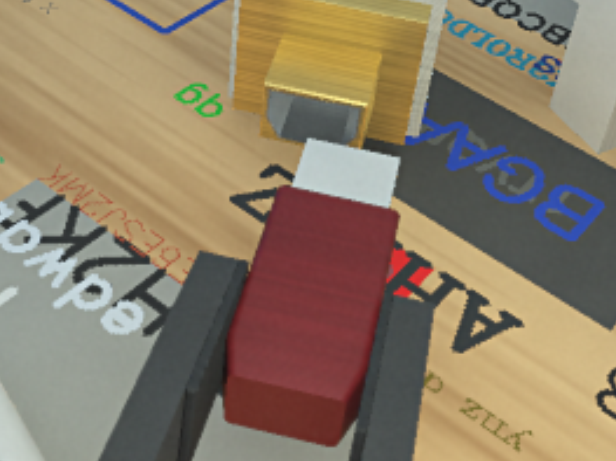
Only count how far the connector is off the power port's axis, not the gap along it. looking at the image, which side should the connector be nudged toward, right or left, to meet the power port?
left

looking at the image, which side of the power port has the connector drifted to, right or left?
right
